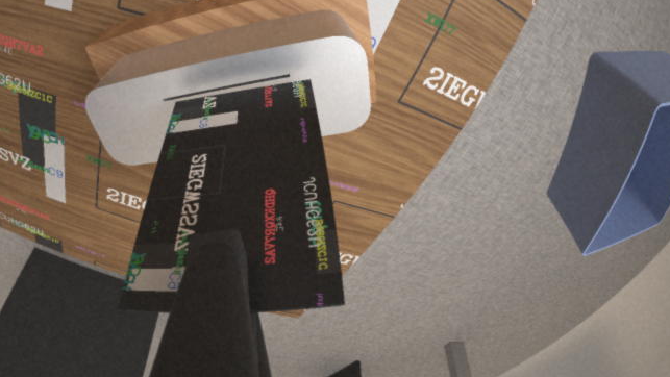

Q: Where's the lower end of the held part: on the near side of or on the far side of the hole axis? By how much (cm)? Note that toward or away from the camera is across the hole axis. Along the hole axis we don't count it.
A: 0.38 cm to the near side
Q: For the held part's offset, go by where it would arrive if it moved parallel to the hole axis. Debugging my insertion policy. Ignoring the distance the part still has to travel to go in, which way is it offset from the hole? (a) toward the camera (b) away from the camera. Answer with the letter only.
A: a
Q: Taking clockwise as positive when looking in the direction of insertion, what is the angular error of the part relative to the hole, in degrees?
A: 1.5°
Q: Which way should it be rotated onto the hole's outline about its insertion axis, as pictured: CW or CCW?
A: CCW
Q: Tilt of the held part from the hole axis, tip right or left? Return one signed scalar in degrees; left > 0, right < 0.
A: 3.2
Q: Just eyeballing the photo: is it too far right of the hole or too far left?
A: It's too far right.
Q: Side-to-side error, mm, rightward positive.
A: 7.0 mm
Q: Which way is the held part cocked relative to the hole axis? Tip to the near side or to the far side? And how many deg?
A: 6.3° to the near side
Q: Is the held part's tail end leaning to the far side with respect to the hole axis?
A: yes
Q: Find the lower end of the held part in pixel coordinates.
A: [241, 90]
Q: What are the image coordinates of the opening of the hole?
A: [223, 87]
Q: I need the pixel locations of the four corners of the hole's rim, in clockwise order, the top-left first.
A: [164, 98], [286, 74], [287, 77], [165, 101]
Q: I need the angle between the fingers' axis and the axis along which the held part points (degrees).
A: 9.7
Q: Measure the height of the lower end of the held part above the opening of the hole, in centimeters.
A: 0.65
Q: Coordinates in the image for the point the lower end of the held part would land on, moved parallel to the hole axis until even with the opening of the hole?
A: [242, 83]
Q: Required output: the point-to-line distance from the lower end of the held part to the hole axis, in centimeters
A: 0.80
